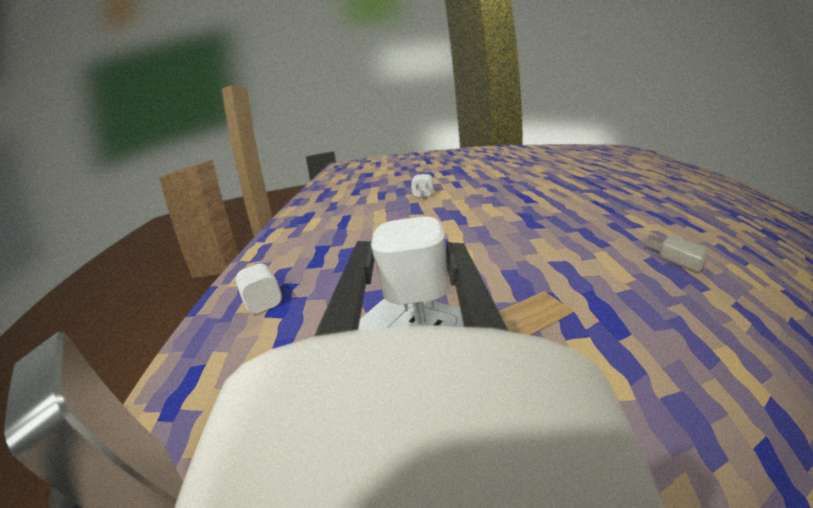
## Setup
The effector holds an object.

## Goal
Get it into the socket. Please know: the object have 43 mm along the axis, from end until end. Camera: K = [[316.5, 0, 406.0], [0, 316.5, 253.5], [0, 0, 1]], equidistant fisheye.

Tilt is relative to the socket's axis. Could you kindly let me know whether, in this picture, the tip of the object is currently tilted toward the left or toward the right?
The tip is tilted toward the right.

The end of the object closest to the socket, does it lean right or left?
It leans right.

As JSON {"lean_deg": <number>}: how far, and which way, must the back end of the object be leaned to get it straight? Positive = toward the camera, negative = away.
{"lean_deg": -4}

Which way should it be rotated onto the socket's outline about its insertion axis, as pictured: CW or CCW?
CW

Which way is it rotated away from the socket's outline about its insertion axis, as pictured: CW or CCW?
CCW

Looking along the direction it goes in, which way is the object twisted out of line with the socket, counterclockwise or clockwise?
It's twisted 33° counterclockwise out of line.
